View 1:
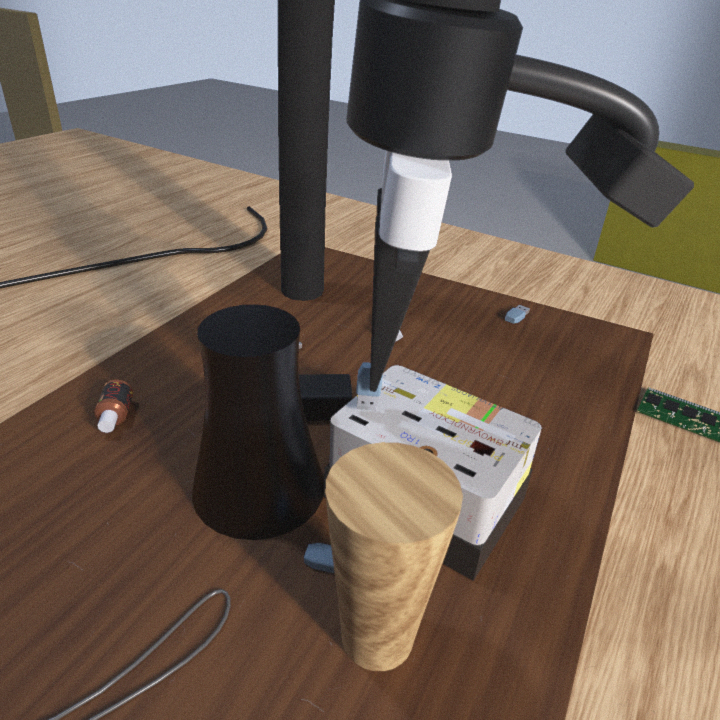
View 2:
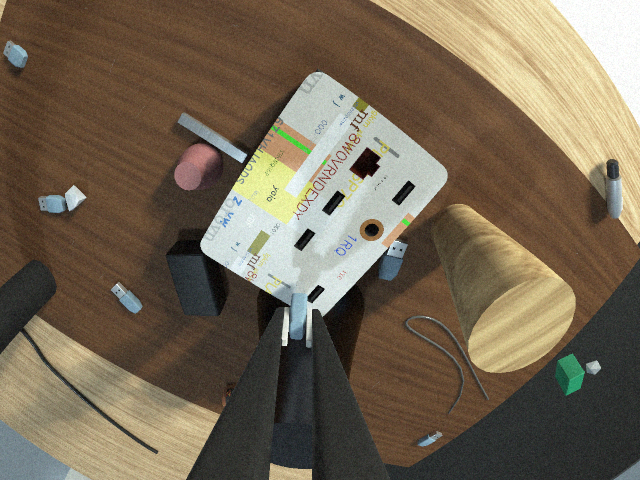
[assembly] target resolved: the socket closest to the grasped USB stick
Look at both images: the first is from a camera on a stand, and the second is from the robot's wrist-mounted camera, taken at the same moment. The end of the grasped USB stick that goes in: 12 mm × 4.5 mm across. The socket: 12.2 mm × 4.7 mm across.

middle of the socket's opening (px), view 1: [358, 420]
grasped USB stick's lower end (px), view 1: [366, 407]
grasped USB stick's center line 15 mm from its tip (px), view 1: [368, 388]
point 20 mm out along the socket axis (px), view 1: [360, 393]
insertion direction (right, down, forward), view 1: [-0.05, 0.83, 0.56]
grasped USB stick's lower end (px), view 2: [300, 290]
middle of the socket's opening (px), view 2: [314, 294]
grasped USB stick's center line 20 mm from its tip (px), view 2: [298, 314]
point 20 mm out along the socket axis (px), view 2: [313, 318]
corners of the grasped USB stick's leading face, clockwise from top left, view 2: [296, 280], [305, 281], [304, 300], [295, 300]
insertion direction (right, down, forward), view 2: [0.05, -0.46, 0.89]
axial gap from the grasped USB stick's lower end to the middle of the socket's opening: 4 mm
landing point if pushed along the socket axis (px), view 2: [301, 286]
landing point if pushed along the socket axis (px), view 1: [366, 412]
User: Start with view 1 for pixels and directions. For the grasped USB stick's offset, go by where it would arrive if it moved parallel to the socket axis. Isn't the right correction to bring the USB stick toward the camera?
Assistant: Yes
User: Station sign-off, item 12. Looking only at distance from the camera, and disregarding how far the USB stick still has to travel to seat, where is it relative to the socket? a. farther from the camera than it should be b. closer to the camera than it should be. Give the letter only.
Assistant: a
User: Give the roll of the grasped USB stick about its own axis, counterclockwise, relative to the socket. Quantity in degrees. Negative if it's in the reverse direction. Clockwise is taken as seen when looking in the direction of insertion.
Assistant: +31.5
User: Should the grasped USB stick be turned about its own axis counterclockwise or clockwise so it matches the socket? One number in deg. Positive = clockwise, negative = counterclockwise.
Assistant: +31.5
